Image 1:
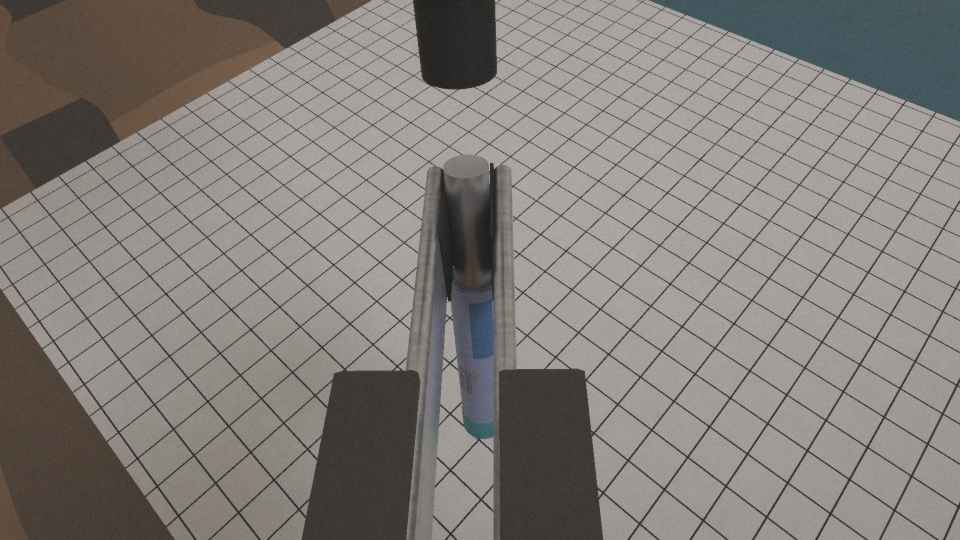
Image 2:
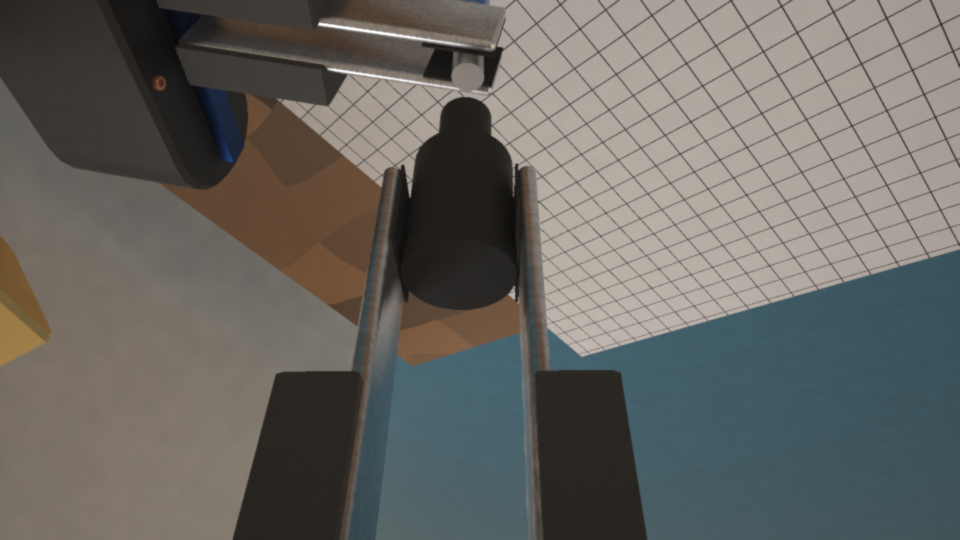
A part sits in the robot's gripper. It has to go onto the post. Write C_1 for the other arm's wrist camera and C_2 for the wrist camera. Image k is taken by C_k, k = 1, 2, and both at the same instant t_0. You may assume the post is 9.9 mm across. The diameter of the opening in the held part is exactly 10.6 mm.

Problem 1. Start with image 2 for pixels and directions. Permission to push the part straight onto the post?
Yes. It's lined up and straight, so push it straight on.
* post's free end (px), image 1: (466,166)
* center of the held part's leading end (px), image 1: (459,74)
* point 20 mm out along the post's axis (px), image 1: (459,75)
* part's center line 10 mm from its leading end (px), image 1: (455,20)
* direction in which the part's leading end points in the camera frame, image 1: [0.04, 0.76, 0.65]
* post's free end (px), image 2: (467,77)
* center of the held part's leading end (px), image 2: (465,118)
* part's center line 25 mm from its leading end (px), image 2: (463,178)
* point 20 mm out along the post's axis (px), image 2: (466,117)
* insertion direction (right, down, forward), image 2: [0.00, -0.77, 0.63]
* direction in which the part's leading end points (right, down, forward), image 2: [0.00, -0.77, 0.63]
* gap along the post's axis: 20.3 mm
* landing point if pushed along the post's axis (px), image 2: (467,77)
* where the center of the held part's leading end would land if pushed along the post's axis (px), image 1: (466,166)
